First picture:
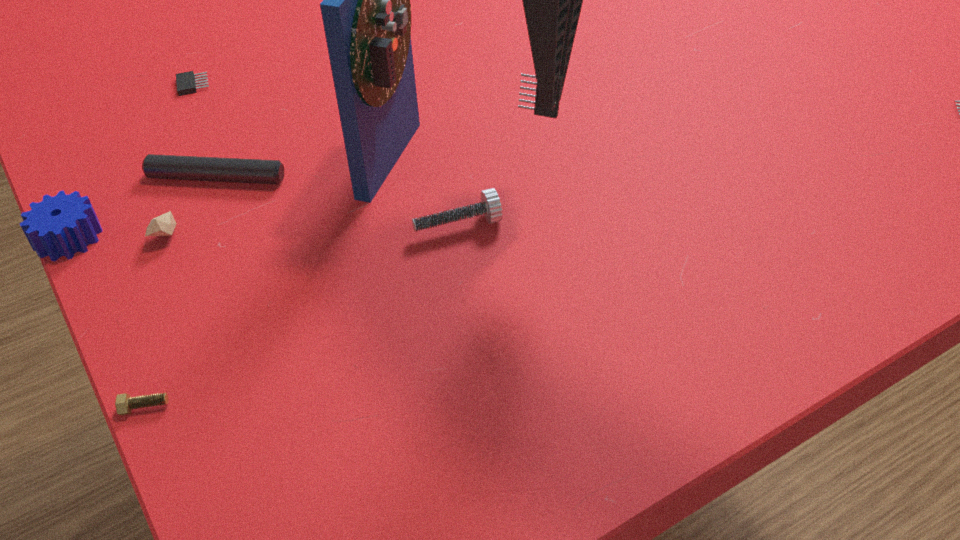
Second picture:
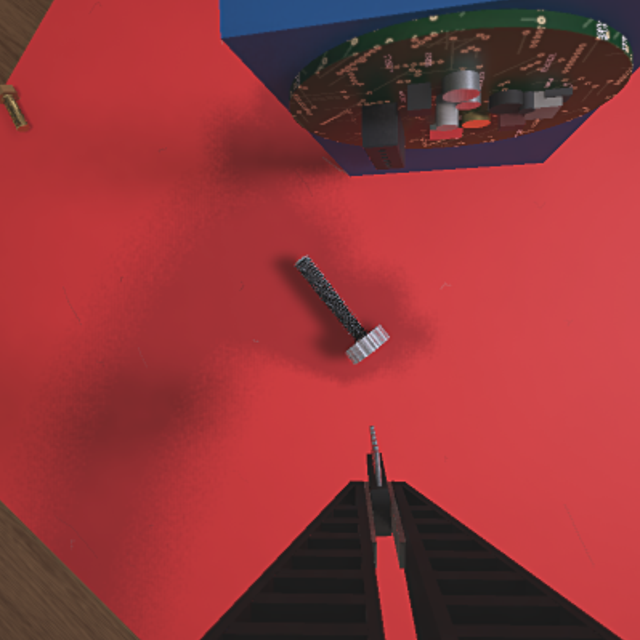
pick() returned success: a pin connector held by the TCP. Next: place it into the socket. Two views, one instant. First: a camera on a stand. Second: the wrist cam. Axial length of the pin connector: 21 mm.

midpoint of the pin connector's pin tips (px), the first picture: (519, 90)
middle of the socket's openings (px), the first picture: (391, 64)
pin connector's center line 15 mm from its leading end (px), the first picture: (548, 95)
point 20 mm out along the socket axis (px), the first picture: (425, 69)
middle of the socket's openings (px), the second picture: (385, 159)
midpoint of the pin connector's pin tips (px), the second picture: (374, 437)
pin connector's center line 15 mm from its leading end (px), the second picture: (378, 491)
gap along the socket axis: 74.0 mm
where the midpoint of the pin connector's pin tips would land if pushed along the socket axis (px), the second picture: (367, 160)
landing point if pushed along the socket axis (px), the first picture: (387, 69)
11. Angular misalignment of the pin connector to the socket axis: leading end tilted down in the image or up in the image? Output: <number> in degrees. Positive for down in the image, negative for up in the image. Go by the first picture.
0
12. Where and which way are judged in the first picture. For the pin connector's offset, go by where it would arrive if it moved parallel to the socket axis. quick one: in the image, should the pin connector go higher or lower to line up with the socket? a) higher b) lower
a
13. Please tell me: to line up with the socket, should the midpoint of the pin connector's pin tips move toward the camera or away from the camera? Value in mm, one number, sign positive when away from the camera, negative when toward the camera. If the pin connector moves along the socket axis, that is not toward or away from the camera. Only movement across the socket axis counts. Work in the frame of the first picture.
4.0
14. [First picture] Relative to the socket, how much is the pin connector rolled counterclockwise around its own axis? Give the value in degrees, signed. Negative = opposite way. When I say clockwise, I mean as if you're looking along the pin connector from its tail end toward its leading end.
-11
